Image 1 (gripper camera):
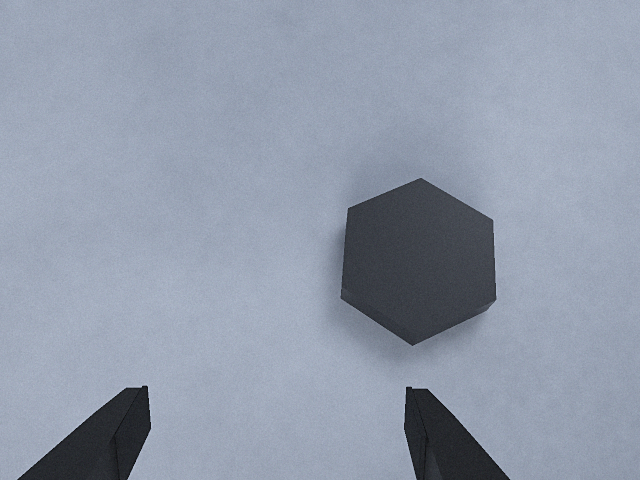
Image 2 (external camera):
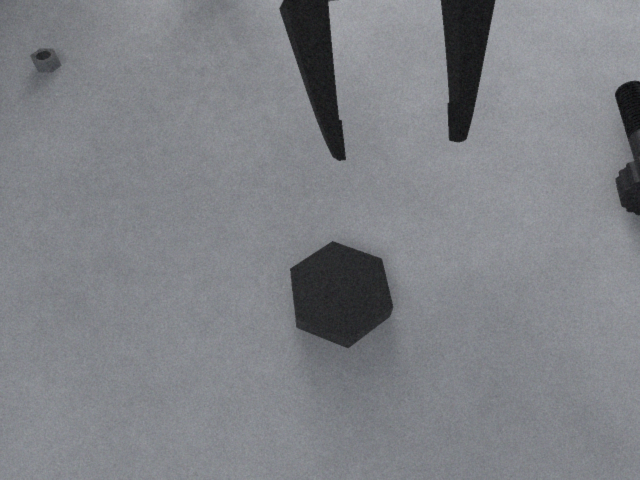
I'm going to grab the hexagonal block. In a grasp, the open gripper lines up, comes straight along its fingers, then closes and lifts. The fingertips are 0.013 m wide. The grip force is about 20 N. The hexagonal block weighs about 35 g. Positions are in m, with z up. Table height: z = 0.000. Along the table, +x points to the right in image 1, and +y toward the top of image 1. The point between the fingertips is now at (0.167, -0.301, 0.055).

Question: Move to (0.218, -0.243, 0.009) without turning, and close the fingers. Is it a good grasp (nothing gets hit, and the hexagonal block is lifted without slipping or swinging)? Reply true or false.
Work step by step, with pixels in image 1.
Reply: Open fingertips: (330, 269) and (511, 270)
Their height above the table: 0.009 m
Way in: clear.
The fingers overlap it by 0.011 m from their tips.
Width at the pads: 0.058 m
Once gripped, the pads press on it head-on.
Weight: about 35 g
Center of mass: (416, 259)
The pads can hold that.
Answer: true

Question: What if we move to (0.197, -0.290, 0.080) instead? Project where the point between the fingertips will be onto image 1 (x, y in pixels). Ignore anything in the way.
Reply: (399, 344)

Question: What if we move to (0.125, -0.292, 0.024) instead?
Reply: (158, 390)
